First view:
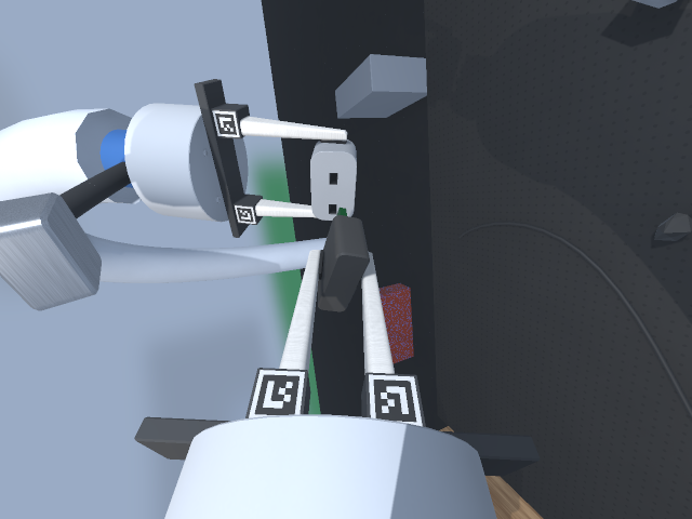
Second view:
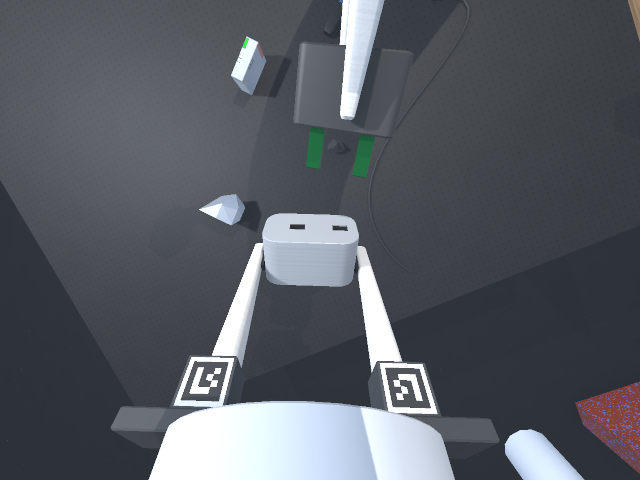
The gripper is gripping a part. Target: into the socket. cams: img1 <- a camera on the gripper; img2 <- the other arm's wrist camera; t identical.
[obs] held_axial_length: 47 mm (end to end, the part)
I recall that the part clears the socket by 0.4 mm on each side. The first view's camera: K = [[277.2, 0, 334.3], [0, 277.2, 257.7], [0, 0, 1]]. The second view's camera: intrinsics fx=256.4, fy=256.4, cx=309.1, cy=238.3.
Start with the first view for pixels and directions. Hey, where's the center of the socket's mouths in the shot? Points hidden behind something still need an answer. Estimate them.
(333, 194)

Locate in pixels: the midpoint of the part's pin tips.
(336, 226)

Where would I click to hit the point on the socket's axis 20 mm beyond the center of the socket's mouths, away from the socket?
(331, 209)

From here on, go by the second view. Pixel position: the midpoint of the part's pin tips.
(335, 172)

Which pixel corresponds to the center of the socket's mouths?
(318, 227)

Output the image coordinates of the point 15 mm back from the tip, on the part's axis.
(341, 138)

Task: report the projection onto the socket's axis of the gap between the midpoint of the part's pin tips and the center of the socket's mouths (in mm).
28.3 mm

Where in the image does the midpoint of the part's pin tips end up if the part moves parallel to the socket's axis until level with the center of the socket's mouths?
(331, 224)

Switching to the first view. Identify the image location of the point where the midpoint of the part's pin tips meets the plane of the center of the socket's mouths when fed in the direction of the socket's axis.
(337, 204)

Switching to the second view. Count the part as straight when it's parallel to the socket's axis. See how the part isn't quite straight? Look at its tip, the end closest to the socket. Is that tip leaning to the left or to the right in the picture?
Left

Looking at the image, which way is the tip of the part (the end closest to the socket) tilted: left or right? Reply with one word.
left

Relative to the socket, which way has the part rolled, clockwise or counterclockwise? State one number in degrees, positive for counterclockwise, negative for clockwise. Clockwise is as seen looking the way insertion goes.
-14

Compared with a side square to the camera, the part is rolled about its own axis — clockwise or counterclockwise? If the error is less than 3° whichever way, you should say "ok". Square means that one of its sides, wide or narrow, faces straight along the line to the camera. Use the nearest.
Clockwise

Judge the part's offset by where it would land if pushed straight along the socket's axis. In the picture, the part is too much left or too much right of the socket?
Too much right

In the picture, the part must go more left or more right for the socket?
More left

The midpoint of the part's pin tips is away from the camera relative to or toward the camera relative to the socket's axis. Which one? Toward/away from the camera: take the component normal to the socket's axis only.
Away

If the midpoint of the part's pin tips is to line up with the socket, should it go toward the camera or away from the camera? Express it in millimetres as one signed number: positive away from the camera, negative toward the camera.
-3.6

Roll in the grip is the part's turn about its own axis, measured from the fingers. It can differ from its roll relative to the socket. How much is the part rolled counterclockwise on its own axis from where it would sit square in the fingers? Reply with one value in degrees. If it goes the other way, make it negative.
-15

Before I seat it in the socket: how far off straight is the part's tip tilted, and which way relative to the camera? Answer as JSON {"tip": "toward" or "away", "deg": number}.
{"tip": "toward", "deg": 6}

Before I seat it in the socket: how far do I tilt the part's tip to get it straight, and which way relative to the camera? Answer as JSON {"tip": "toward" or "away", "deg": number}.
{"tip": "away", "deg": 6}
